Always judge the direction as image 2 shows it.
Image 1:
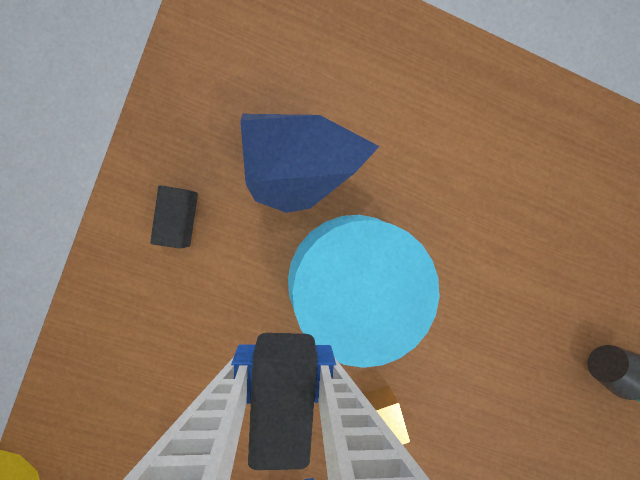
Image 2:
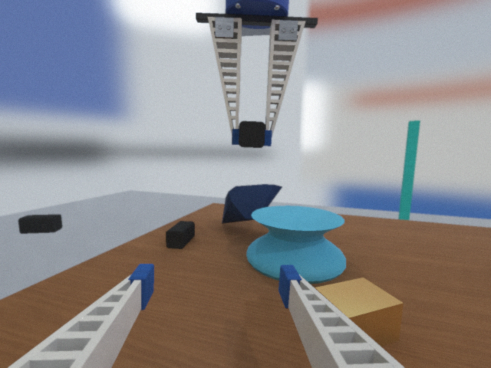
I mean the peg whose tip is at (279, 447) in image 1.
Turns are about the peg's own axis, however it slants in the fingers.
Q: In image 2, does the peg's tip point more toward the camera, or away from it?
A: toward
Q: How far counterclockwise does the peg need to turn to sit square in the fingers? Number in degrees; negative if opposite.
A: 0
